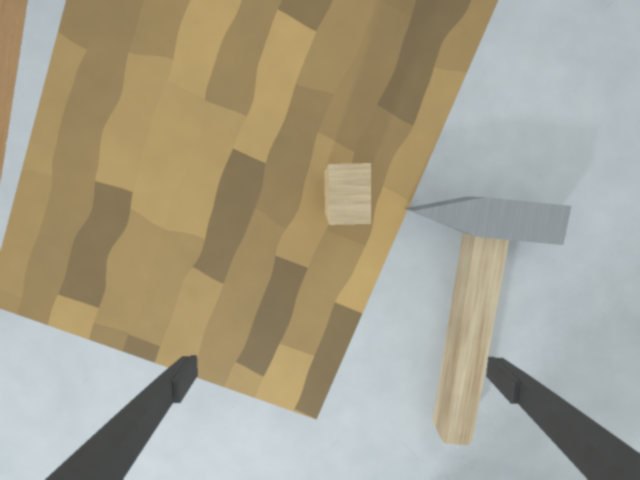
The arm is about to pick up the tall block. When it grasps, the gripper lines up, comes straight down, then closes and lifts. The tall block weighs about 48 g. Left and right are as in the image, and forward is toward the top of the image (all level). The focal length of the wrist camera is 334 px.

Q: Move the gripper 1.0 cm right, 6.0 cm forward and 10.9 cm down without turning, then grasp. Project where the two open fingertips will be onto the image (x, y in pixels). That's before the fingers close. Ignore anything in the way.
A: (268, 189) and (423, 191)

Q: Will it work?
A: Yes.
